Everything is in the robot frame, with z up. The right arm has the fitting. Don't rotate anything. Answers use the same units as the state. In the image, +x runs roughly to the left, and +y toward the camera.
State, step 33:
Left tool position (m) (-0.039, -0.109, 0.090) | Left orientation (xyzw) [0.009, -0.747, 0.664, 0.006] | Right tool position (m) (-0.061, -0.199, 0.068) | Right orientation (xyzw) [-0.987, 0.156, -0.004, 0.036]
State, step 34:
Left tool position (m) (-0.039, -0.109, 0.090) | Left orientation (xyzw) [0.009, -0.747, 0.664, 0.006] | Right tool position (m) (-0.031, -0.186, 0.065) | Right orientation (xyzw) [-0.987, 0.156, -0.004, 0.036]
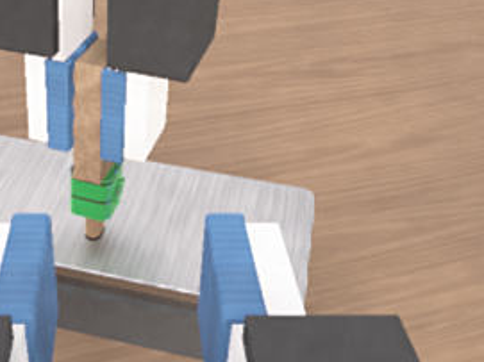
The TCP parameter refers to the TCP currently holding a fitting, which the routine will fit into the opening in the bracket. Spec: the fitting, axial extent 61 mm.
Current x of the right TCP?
-0.031 m

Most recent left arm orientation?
[0.009, -0.747, 0.664, 0.006]

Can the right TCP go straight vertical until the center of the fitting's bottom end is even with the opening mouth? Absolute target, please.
(-0.031, -0.186, 0.065)
